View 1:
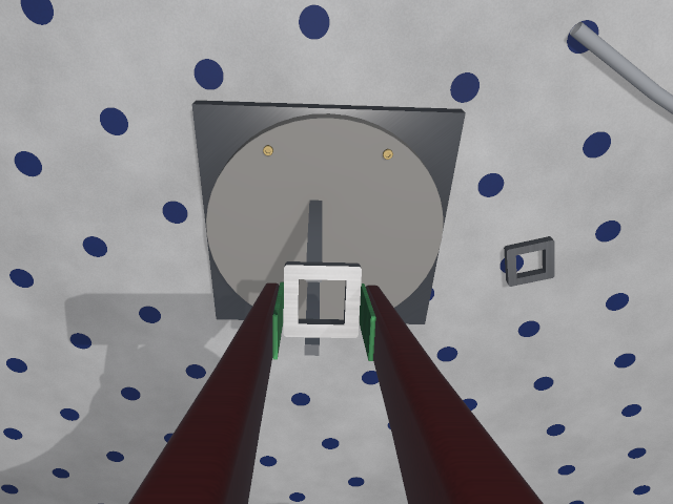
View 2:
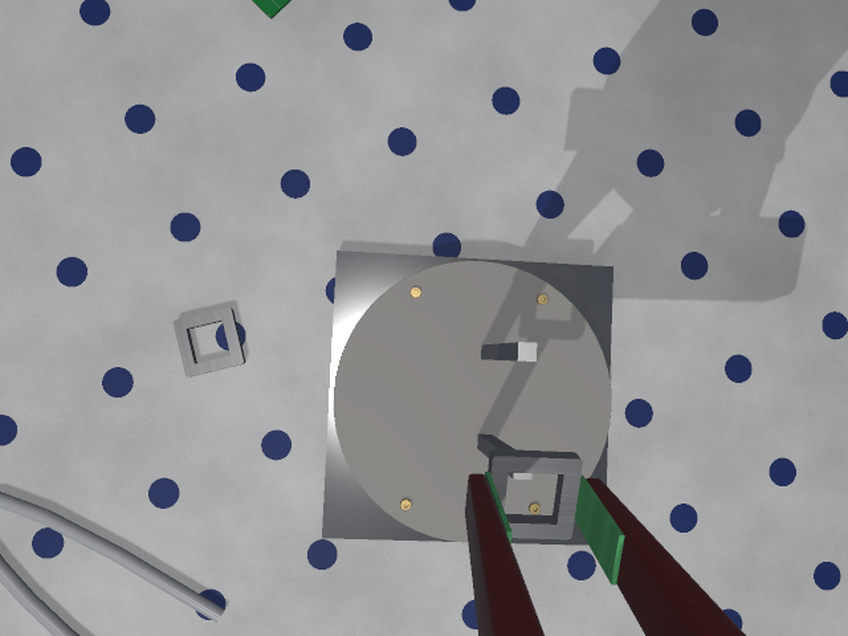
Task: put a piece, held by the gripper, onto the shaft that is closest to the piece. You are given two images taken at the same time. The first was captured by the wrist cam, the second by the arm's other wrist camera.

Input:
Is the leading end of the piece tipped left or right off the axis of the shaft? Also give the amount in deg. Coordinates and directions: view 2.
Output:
Right, 1 degree

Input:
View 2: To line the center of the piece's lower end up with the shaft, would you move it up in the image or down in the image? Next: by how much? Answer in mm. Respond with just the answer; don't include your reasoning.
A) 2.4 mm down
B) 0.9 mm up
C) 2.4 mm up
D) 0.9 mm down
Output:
C

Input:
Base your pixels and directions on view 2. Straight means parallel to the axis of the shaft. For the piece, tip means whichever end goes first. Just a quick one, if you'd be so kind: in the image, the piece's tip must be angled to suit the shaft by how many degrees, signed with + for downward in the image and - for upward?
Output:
+17°

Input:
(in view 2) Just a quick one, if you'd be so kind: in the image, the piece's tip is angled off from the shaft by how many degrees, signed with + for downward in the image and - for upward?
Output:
-17°

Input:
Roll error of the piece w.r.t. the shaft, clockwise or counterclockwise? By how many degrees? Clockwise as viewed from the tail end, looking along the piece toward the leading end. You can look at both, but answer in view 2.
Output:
0 degrees
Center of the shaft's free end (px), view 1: (313, 275)
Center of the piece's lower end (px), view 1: (321, 297)
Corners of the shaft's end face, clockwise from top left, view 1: (305, 268), (322, 268), (321, 282), (305, 281)
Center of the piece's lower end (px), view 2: (529, 490)
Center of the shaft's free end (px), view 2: (522, 469)
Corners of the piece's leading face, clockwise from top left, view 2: (489, 448), (577, 451), (566, 530), (481, 527)
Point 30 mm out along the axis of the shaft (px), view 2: (552, 491)
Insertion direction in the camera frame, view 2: [-0.07, 0.04, 1.00]
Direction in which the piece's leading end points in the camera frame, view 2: [-0.04, -0.25, 0.97]
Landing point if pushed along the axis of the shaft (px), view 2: (513, 477)
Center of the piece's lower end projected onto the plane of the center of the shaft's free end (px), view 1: (321, 269)
